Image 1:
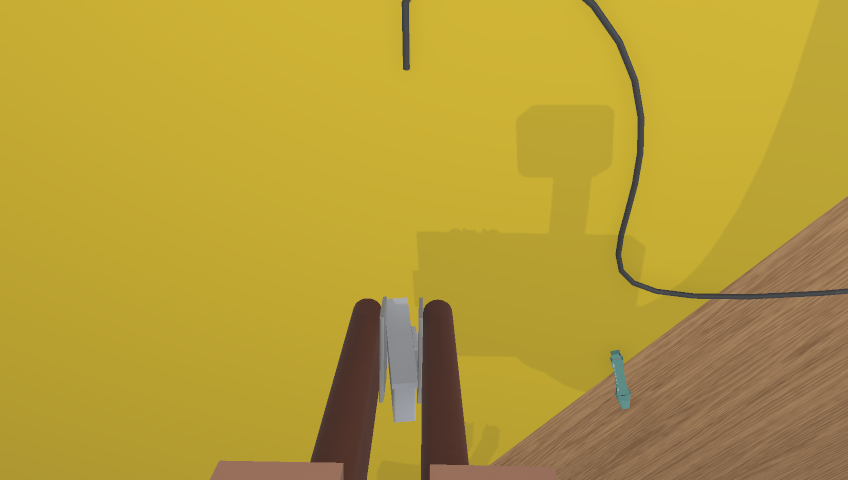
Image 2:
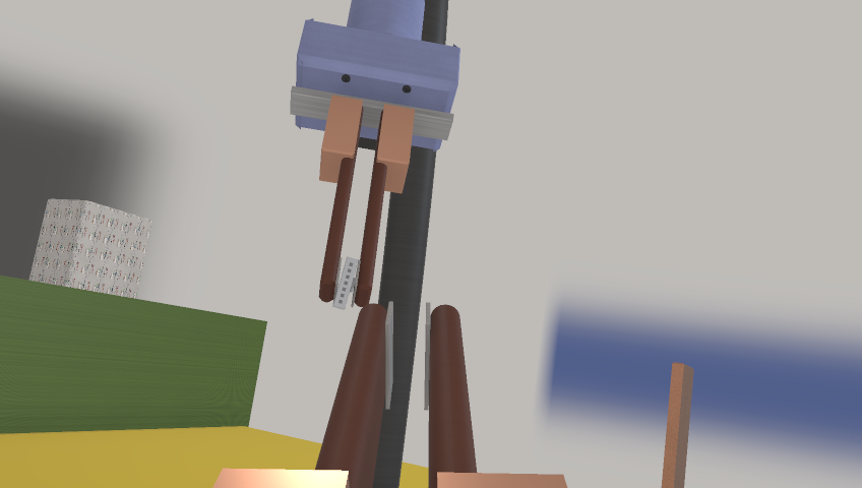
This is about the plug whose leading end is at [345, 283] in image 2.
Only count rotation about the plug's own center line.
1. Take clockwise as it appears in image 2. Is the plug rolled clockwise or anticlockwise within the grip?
Clockwise

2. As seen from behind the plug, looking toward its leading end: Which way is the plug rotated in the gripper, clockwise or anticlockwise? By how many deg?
Anticlockwise, 7 degrees

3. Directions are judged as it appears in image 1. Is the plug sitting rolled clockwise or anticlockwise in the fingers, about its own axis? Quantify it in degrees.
Anticlockwise, 7 degrees

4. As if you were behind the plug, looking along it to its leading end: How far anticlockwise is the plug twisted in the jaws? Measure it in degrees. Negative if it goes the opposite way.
+7
